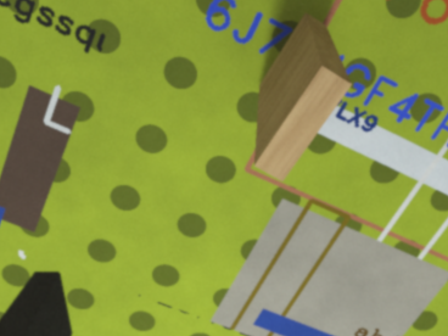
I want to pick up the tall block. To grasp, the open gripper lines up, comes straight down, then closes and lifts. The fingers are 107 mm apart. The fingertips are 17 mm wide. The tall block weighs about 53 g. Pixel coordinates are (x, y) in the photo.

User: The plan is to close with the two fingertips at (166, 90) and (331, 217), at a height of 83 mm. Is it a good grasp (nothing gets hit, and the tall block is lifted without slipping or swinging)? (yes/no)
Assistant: no
